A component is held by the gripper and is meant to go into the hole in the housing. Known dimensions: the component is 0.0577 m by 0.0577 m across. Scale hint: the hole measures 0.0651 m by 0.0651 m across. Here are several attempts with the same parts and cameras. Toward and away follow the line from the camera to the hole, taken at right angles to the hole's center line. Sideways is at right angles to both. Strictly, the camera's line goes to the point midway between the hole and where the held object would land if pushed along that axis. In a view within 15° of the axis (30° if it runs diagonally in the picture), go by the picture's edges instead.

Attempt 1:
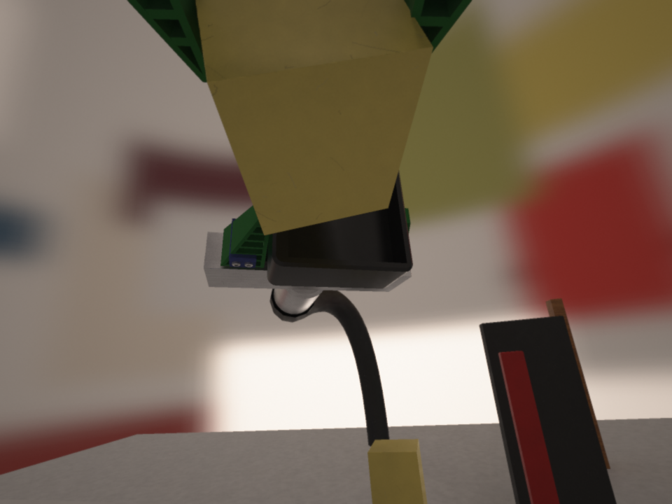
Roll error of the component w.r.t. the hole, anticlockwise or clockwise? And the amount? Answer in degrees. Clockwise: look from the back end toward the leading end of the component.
anticlockwise, 12°
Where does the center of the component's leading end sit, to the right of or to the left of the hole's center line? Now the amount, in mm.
left, 23.2 mm
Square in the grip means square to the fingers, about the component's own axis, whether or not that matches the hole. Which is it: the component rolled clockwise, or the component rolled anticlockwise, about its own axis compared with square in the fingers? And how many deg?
anticlockwise, 16°
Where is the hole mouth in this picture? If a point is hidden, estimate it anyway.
(346,206)
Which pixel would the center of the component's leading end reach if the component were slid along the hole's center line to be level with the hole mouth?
(305,195)
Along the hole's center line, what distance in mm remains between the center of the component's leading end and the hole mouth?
21.2 mm

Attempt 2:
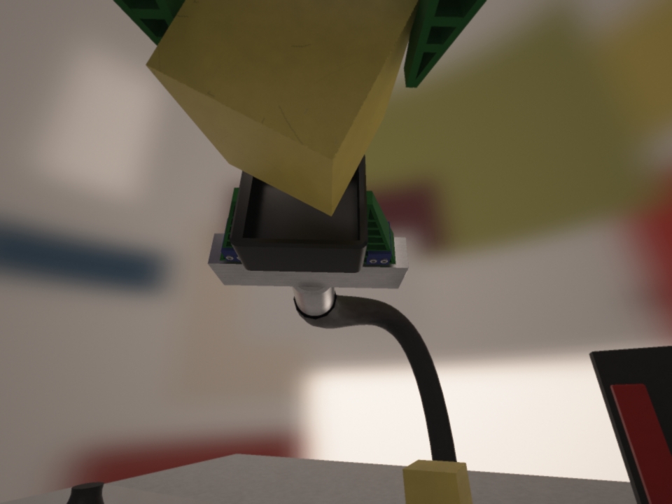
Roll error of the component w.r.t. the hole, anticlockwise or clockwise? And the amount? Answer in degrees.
clockwise, 26°
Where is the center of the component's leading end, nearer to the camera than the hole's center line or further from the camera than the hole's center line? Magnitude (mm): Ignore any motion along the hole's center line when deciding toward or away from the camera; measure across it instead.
further, 3.5 mm
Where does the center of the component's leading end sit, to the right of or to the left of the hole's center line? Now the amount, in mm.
right, 3.9 mm
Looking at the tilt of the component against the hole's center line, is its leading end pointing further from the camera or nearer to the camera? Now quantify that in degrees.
further, 22°
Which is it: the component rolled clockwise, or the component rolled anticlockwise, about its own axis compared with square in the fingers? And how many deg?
clockwise, 26°
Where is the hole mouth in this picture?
(304,191)
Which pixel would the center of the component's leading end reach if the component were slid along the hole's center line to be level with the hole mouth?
(310,186)
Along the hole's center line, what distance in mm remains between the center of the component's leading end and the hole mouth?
36.6 mm

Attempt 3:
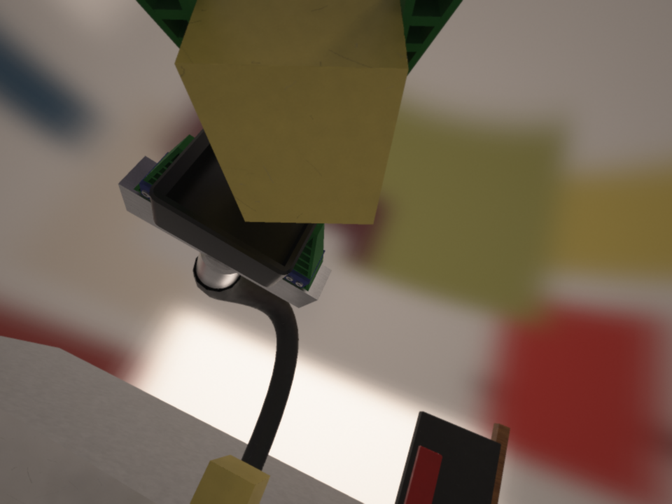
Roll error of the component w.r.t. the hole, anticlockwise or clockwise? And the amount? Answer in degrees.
anticlockwise, 22°
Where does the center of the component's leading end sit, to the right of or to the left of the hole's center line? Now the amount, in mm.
right, 18.9 mm
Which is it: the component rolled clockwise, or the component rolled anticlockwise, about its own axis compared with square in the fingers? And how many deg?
0°
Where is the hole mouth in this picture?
(260,185)
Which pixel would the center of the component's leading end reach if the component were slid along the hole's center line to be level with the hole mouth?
(295,195)
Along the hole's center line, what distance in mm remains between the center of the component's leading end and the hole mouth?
26.3 mm

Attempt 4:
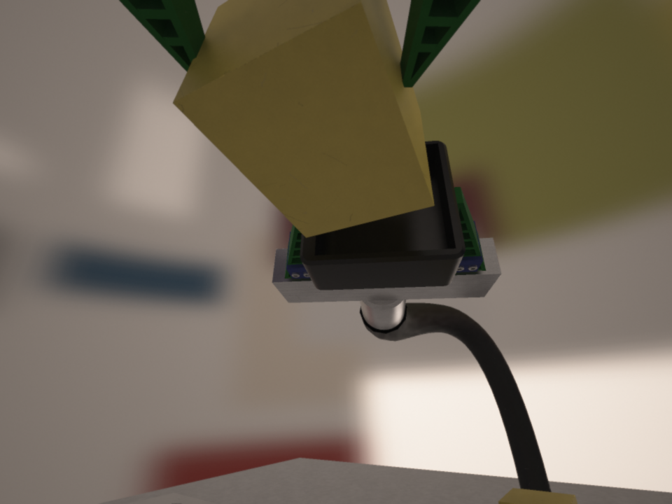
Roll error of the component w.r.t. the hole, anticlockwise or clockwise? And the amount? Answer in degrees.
0°
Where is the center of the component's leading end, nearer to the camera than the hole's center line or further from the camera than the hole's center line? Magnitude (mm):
further, 0.5 mm
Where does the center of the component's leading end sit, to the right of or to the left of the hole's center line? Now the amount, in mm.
left, 6.8 mm
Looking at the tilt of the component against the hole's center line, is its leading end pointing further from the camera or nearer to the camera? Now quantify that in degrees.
nearer, 4°
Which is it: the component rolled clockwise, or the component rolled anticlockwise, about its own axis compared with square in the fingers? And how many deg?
clockwise, 1°
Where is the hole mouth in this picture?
(380,195)
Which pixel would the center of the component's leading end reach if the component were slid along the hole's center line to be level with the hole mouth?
(366,196)
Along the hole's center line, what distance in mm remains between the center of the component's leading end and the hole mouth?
17.6 mm

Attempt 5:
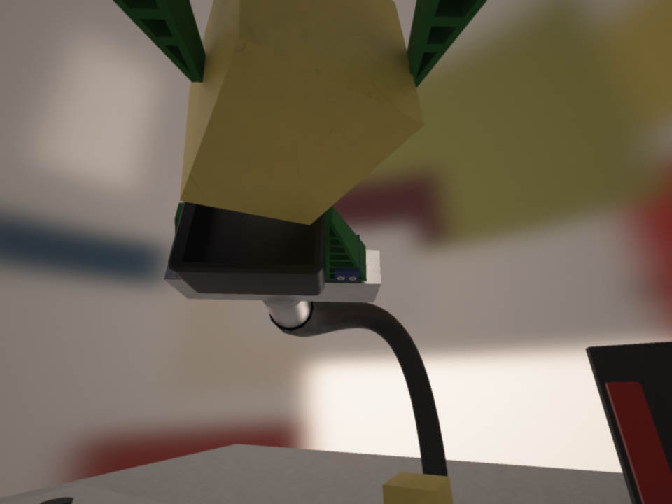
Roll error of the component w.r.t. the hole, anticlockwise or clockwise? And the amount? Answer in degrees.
anticlockwise, 8°
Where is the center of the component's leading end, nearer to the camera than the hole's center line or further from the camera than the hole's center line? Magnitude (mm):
further, 6.4 mm
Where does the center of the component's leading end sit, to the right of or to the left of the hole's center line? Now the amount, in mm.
right, 5.5 mm
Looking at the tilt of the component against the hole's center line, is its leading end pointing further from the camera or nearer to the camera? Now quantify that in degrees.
further, 13°
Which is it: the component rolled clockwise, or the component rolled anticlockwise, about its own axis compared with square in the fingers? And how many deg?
anticlockwise, 8°
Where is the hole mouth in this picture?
(256,208)
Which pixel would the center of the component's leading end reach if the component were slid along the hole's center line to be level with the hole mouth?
(262,195)
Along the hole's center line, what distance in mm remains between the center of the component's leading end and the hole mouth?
28.7 mm

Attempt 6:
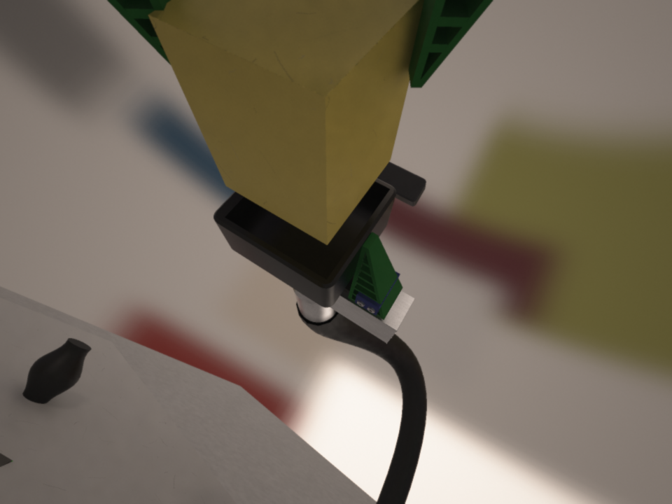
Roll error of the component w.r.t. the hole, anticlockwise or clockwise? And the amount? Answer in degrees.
0°
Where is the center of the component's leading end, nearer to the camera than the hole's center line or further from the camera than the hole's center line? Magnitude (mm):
further, 1.8 mm
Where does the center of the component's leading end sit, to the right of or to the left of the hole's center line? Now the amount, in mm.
right, 1.8 mm
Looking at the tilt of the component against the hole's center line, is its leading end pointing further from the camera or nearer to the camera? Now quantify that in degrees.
0°
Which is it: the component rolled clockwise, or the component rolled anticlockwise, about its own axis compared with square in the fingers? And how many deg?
clockwise, 32°
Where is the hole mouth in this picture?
(309,202)
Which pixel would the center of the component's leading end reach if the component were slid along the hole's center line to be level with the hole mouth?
(312,199)
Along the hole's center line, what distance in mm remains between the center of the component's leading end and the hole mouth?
22.7 mm

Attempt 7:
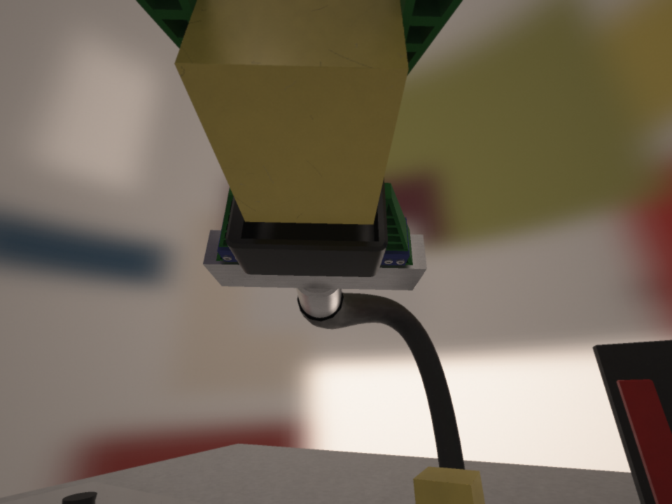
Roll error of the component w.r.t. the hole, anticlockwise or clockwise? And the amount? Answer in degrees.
0°
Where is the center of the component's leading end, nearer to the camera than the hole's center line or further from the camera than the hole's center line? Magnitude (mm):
0.0 mm
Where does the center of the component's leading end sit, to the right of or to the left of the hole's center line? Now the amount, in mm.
0.0 mm
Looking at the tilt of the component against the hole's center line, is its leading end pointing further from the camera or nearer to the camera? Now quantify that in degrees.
0°
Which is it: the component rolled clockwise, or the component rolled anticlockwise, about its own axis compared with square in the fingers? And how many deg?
0°
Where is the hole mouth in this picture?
(313,184)
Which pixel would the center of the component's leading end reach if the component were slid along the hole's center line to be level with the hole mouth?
(313,184)
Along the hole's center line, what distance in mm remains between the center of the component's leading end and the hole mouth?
9.2 mm

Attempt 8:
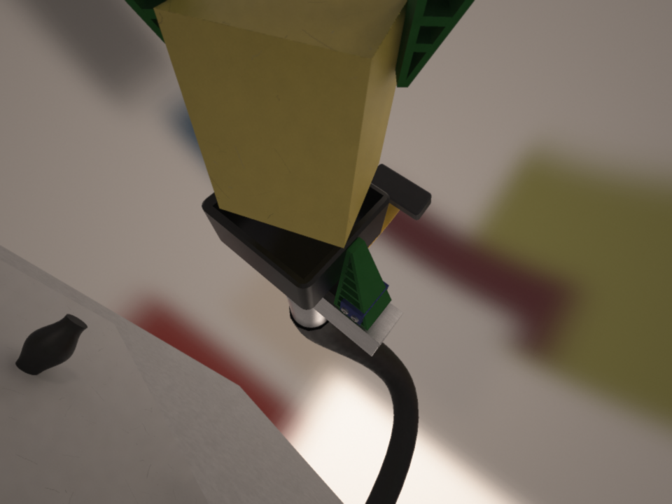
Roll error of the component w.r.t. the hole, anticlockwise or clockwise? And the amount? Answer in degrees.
anticlockwise, 20°
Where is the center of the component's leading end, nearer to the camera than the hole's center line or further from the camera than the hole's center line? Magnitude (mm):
nearer, 5.9 mm
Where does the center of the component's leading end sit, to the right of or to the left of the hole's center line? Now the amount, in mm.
right, 3.9 mm
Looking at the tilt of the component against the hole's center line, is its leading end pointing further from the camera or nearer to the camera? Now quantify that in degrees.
nearer, 7°
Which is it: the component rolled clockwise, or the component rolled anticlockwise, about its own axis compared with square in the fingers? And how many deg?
clockwise, 18°
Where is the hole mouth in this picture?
(299,200)
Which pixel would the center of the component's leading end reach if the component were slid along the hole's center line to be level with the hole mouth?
(307,208)
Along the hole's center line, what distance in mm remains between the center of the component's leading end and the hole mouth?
20.4 mm
